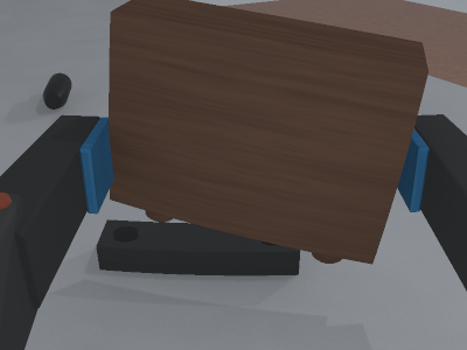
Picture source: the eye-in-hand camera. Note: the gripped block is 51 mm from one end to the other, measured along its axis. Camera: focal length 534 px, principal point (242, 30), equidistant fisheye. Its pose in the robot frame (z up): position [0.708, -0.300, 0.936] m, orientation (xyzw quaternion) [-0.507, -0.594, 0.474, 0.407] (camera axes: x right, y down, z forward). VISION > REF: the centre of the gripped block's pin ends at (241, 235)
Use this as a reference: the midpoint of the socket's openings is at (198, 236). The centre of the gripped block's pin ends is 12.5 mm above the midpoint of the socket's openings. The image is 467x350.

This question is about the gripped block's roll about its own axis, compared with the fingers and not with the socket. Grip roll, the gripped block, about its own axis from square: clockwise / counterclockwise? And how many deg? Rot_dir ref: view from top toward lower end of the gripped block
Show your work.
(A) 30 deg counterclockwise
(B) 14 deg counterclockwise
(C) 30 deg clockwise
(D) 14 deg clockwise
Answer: Across its lower end, its midline runs from (146, 209) to (342, 257)
Square in the fingers, that would run from (139, 224) to (341, 240)
So it's rolled about 14° clockwise
Answer: D
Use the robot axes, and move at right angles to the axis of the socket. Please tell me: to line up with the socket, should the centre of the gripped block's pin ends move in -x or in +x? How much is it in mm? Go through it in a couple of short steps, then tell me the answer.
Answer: Move right ≈ -10.9 mm, along [-0.21, 0.98, 0.00]
Move away from the camera ≈ 17.5 mm, along [-0.98, -0.21, 0.00]
x: -10.9 × -0.21 + 17.5 × -0.98 = -14.9 mm
Answer: 14.9 mm -x
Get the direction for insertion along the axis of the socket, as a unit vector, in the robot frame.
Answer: [0.00, 0.00, -1.00]
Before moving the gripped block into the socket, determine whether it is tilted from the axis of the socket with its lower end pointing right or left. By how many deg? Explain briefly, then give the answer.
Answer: Lower end at (241, 235)
50 mm back along its center line: (269, 32)
If it were straight, that would be at (242, 24)
The difference has a component of 25.2 px right
At about 5.11 px/mm, that's 25.2 / 5.11 = 4.9 mm
Its top leans asin(4.9 / 50) = 6° that way, so its lower end points left
Answer: 6 deg left
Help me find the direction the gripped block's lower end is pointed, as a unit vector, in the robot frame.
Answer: [-0.09, -0.12, -0.99]
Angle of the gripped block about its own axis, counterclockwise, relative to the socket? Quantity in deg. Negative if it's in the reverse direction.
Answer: -14
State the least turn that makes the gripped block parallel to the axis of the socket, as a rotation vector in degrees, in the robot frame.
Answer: [7, -5, 0]
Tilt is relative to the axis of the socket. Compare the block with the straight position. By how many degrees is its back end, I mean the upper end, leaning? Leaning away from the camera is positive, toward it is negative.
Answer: -7°
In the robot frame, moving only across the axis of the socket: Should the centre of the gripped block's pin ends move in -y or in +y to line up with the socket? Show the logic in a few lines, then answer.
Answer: Move right ≈ -10.9 mm, along [-0.21, 0.98, 0.00]
Move away from the camera ≈ 17.5 mm, along [-0.98, -0.21, 0.00]
y: -10.9 × 0.98 + 17.5 × -0.21 = -14.4 mm
Answer: -y
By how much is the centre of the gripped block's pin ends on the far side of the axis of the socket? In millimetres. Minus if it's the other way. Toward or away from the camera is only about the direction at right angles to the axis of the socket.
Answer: -17.5
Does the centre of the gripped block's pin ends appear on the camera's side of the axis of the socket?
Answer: yes
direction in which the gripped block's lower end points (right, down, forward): [-0.11, 0.94, 0.32]
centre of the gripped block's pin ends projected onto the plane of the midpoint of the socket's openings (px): (241, 276)
